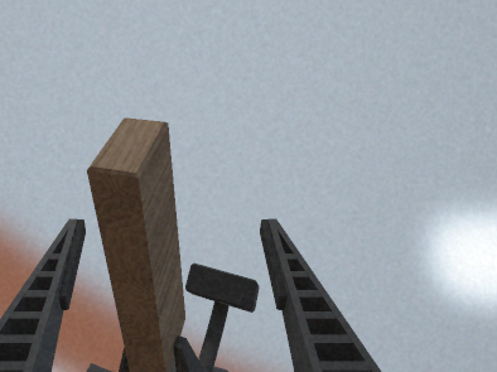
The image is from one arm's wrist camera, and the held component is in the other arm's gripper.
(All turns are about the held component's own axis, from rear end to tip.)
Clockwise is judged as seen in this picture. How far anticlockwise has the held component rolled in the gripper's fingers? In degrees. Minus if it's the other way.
5
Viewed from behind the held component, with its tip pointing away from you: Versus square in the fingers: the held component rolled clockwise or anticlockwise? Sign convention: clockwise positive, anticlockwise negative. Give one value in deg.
5
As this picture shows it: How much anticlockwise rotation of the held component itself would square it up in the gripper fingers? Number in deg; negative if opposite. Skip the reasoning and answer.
-5
